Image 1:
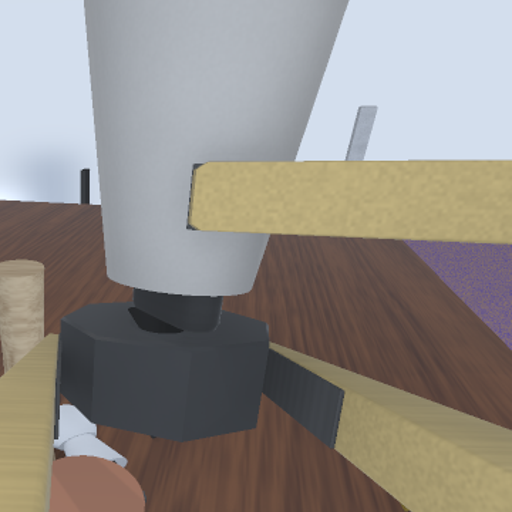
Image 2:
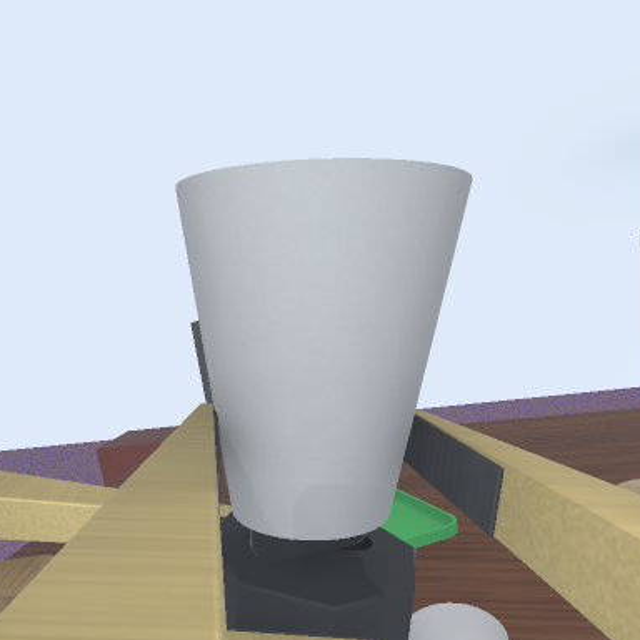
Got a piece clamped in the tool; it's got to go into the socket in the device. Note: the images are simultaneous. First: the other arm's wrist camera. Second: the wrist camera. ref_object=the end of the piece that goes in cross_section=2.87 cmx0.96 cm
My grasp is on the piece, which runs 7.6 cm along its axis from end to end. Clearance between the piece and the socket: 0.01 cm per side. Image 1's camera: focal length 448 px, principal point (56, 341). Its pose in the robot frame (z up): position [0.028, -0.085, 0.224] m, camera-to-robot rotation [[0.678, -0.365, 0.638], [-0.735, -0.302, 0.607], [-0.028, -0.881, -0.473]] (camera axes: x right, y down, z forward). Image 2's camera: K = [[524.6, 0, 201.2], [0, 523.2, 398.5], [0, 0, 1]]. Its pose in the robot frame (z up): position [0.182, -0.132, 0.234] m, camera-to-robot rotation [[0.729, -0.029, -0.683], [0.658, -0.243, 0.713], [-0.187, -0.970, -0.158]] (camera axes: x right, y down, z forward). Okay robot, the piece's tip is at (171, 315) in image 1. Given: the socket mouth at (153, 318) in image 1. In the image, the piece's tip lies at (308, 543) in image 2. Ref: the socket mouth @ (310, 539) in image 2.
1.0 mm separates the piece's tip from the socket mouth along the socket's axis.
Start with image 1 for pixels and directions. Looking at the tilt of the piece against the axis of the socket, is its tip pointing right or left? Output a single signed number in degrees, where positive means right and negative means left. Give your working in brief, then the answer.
Tip at (171, 315)
50 mm back along its center line: (197, 77)
If it were straight, that would be at (193, 80)
The difference has a component of 2.9 px right
At about 5.06 px/mm, that's 2.9 / 5.06 = 0.6 mm
Its back end leans asin(0.6 / 50) = 1° that way, so its tip points left
Answer: -1
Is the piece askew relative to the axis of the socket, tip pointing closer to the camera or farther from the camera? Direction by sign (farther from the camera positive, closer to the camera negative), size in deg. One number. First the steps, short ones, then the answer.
If it were straight, the piece would be seen about 78° from end-on
It's seen about 76° from end-on
Its back end leans 78 - 76 = 2° closer to the camera, so its tip points farther from the camera
Answer: 2
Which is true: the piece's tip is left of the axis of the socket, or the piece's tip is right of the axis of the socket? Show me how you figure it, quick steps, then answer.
Tip at (171, 315), socket at (153, 318)
Gap along the axis ≈ 1.0 mm
Pushed straight in, it lands at (170, 319)
Its miss has a component of 17.8 px right
Scale that way ≈ 4.27 px/mm
Offset = 17.8 / 4.27 = 4.2 mm
Answer: right
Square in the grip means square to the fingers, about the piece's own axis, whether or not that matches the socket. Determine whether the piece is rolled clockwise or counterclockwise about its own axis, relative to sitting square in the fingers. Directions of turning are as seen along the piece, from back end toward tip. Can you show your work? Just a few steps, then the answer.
Across its tip, its midline runs from (154, 316) to (187, 314)
Square in the fingers, that would run from (152, 315) to (190, 316)
So it's rolled about 20° counterclockwise
Answer: counterclockwise
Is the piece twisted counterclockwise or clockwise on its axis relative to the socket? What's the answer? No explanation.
counterclockwise
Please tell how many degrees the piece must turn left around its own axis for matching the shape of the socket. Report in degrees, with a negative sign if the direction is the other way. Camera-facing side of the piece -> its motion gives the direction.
20
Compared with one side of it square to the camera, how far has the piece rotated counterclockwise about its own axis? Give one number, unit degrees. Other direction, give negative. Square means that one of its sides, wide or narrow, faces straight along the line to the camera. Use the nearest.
34
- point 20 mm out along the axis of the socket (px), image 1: (160, 233)
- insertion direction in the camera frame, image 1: [-0.02, 0.96, 0.27]
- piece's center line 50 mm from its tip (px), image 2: (315, 322)
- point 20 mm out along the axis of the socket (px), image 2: (316, 458)
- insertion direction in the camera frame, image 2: [-0.03, 0.98, 0.21]
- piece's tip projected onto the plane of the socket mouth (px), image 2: (308, 547)
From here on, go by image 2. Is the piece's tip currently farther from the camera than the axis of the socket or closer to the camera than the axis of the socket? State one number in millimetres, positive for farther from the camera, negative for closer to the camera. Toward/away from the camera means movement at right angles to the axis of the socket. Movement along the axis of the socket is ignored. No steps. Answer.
-4.2
